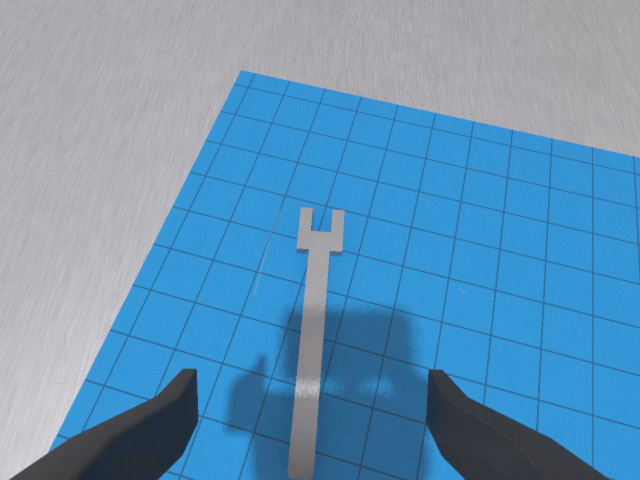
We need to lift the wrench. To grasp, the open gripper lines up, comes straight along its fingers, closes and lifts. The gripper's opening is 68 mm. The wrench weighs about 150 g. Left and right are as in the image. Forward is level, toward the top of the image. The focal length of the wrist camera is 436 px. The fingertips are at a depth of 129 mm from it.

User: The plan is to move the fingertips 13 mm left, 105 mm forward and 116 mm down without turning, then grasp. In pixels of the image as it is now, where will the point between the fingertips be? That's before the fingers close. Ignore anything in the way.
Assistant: [294, 245]

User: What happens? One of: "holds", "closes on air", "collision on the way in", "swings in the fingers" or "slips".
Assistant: holds

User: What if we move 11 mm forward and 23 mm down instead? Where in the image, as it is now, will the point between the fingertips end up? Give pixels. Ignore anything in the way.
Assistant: [313, 373]
